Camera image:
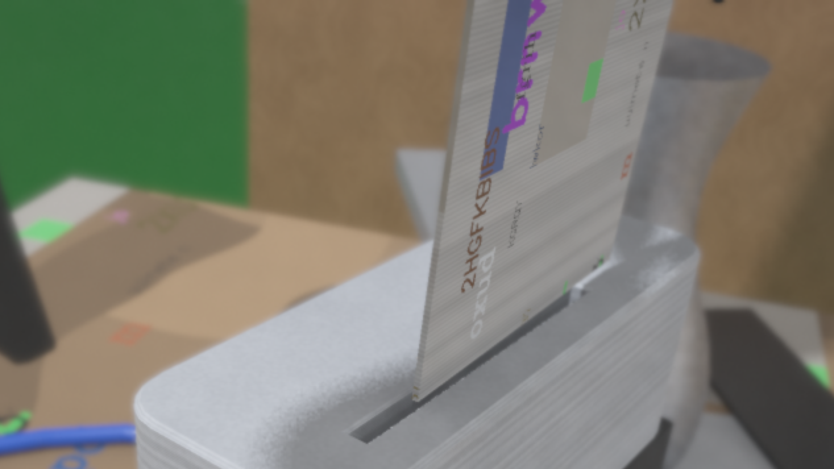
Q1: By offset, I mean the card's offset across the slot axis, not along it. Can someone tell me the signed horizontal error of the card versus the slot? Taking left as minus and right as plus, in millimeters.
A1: +4.7 mm
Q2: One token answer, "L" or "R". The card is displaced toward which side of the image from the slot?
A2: R
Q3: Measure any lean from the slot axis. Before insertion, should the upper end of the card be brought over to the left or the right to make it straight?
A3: left
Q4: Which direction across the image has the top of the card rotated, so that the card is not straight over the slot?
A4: Right
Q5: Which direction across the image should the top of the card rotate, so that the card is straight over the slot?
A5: Left
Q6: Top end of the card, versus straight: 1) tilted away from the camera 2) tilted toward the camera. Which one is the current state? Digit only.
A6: 2
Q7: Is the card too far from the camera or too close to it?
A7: Too far from the camera, by 6.9 mm.
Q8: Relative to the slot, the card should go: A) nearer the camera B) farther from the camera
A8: A
